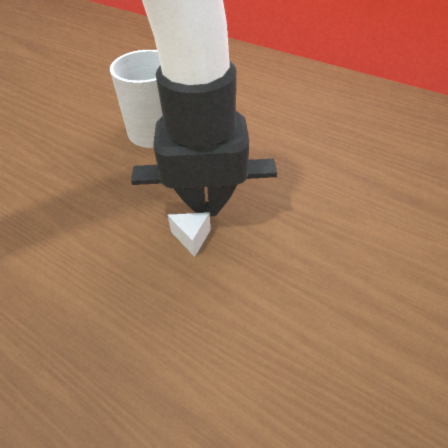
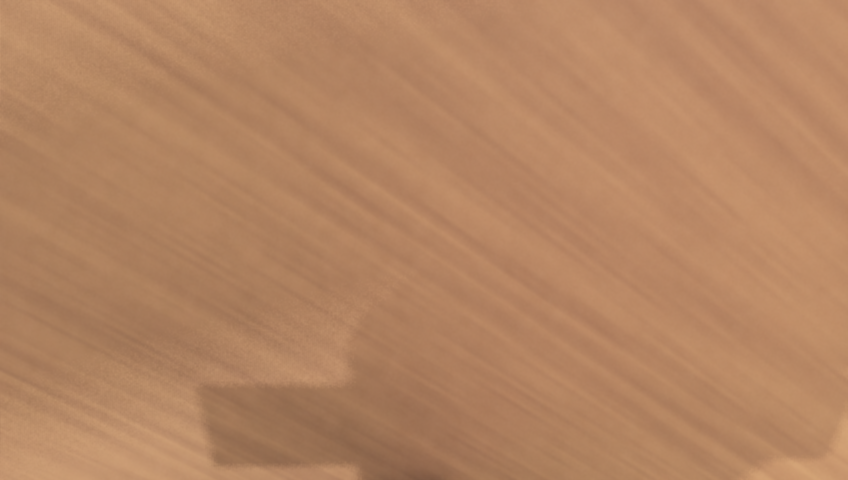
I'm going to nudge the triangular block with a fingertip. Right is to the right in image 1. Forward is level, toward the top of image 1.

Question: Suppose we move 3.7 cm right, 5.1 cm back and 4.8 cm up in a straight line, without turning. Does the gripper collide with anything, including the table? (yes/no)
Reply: yes
